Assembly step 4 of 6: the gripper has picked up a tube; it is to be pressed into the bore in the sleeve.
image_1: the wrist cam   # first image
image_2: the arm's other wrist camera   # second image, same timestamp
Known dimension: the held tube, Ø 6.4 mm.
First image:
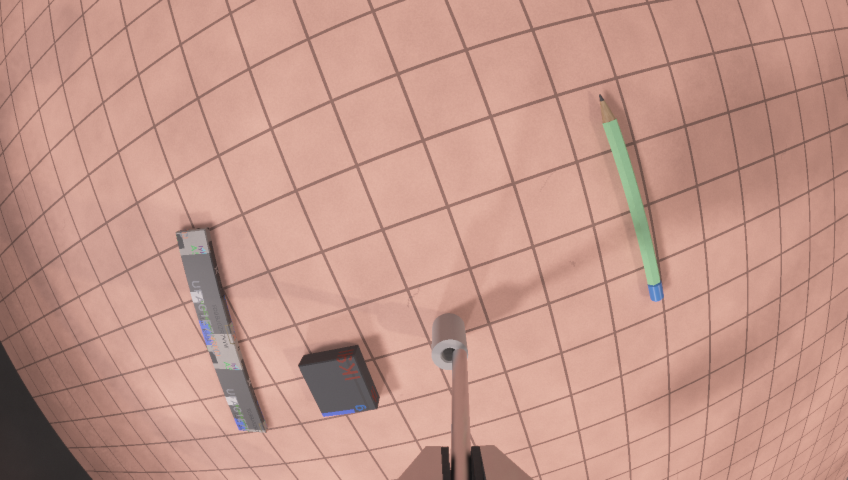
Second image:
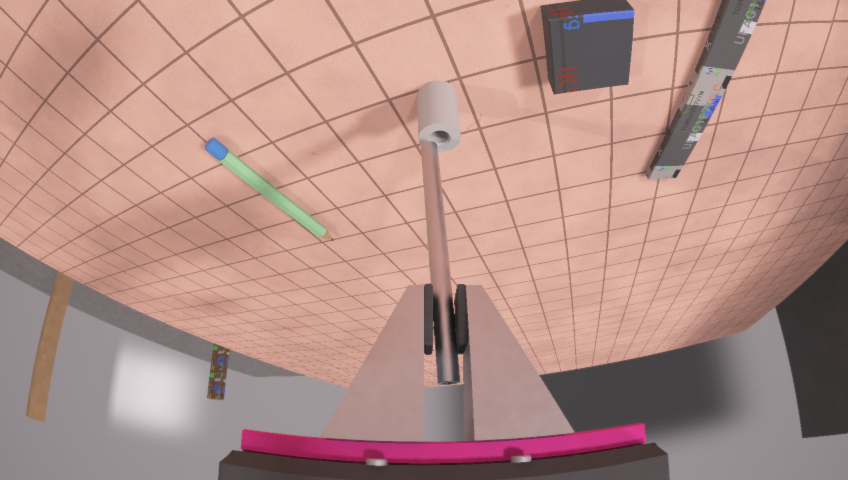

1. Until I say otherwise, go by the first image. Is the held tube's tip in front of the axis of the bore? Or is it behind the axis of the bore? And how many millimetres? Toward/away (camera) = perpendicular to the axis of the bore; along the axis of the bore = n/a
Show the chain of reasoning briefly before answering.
The first image: tip at (459, 354), bore at (449, 355)
The second image: tip at (429, 146), bore at (439, 138)
Let g be the gap along the axis, d the offset away from the first image's camera, and s the offset to the right in the first image
s ≈ 4.3 mm
In the first image it looks 0.1 mm out along the axis: 0.54 g + 0.84 d - 0.02 s = 0.1
In the second image it looks 2.9 mm out along the axis: 0.72 g - 0.69 d + 0.02 s = 2.9
Solving: g = 2.5 mm, d = -1.4 mm
Answer: In front, 1.4 mm
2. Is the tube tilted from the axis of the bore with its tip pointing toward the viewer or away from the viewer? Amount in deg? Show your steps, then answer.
Tip at (459, 354)
50 mm back along its center line: (460, 433)
If it were straight, that would be at (466, 433)
The difference has a component of 0.6 px toward the viewer
At about 2.1 px/mm, that's 0.6 / 2.1 = 0.3 mm
Its rear end leans asin(0.3 / 50) = 0° that way
Answer: 0 degrees
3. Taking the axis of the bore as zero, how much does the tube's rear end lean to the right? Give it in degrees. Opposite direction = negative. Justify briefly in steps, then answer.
Tip at (459, 354)
50 mm back along its center line: (460, 433)
If it were straight, that would be at (466, 433)
The difference has a component of 5.6 px to the left
At about 3.03 px/mm, that's 5.6 / 3.03 = 1.8 mm
Its rear end leans asin(1.8 / 50) = 2° that way, so its tip points to the right
Answer: -2
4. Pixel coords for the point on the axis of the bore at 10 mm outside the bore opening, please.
(450, 367)
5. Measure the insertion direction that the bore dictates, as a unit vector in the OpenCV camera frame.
[0.03, -0.28, 0.96]
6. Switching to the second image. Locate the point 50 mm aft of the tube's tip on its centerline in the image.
(439, 265)
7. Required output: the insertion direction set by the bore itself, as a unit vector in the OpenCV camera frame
[-0.02, -0.87, 0.49]
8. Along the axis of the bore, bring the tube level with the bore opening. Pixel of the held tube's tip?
(428, 141)
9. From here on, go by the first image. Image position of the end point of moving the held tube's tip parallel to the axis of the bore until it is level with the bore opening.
(459, 351)
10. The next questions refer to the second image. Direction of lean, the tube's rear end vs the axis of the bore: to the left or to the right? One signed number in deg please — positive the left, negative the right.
-2
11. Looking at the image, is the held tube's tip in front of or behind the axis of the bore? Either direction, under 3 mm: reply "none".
none
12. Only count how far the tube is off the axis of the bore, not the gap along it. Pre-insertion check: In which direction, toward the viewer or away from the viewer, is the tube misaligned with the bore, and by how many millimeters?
Away from the viewer, 1.7 mm
